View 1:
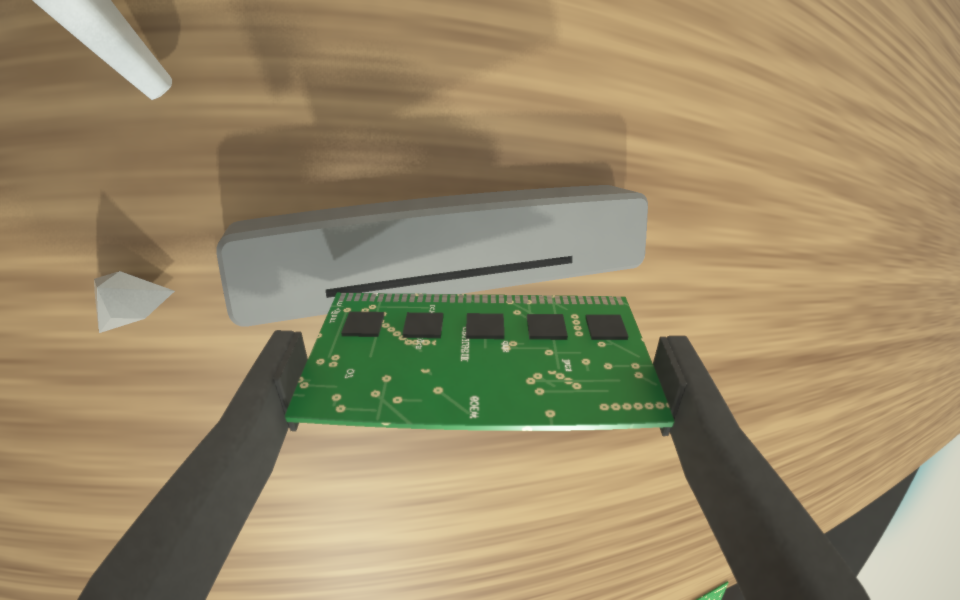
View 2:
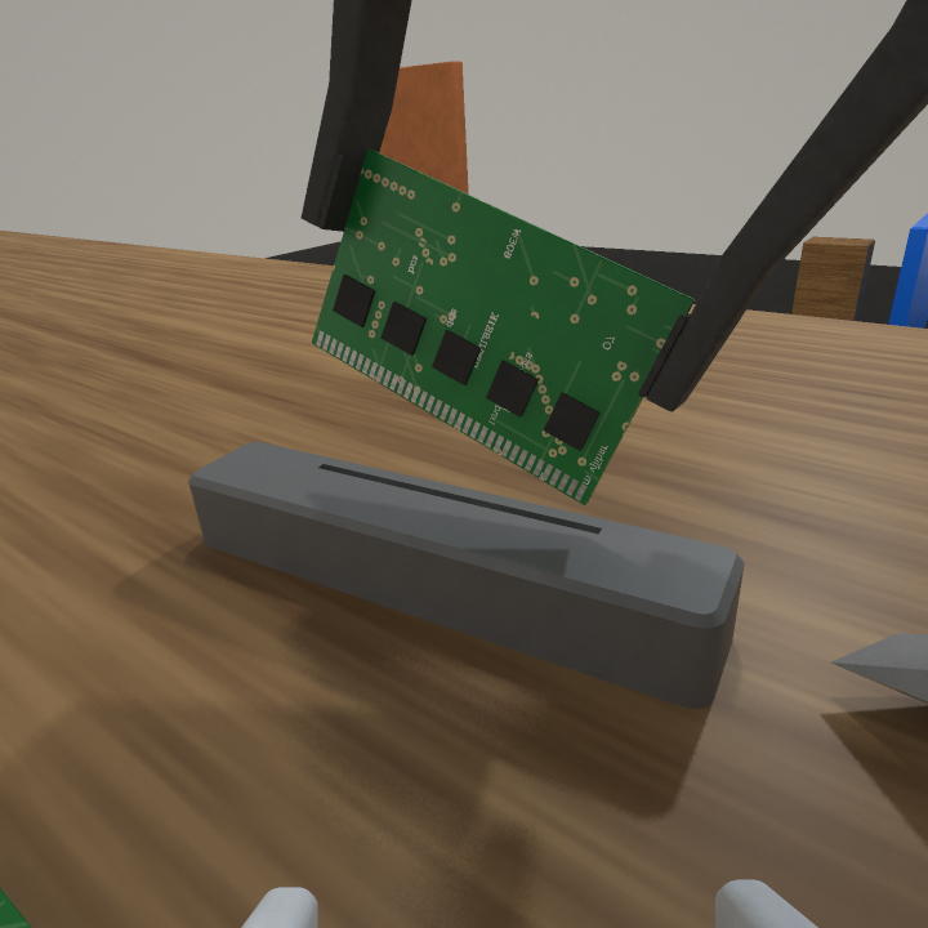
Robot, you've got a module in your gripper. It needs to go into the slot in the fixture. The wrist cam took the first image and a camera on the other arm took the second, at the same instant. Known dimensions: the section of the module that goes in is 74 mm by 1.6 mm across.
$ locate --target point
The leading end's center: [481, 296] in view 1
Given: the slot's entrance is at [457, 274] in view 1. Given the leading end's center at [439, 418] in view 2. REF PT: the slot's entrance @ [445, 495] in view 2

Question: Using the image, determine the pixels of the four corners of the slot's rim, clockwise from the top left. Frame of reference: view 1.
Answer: [328, 289], [570, 255], [570, 263], [329, 297]
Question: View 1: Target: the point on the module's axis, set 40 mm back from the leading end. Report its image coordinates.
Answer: [479, 411]
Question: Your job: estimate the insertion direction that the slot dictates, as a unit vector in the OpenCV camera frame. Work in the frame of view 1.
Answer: [-0.35, -0.32, 0.88]
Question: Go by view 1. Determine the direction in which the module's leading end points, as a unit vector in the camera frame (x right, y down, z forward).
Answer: [0.01, -0.54, 0.84]
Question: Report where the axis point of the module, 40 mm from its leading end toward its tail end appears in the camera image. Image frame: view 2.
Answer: [509, 240]
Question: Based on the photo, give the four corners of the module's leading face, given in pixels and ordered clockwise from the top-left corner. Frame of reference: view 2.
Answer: [316, 346], [320, 345], [580, 500], [578, 502]
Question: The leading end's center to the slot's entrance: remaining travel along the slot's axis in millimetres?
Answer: 19.3 mm
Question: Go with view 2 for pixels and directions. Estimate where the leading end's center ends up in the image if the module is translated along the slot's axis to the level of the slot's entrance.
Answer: [445, 494]
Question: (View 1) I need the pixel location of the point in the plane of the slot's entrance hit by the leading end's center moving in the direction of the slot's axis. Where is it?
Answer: [457, 275]
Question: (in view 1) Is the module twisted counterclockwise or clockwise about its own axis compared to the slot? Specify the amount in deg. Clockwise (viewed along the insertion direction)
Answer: 0 deg
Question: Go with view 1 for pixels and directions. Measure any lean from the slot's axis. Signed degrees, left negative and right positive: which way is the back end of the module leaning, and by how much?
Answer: -20°
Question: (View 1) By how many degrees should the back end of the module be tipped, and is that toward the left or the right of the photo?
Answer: 20°, toward the right.
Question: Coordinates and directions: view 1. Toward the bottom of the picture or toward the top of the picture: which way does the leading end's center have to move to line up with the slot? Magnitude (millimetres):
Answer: up, 0.1 mm
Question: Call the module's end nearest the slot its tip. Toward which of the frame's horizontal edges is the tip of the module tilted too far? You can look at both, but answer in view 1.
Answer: Toward the top edge
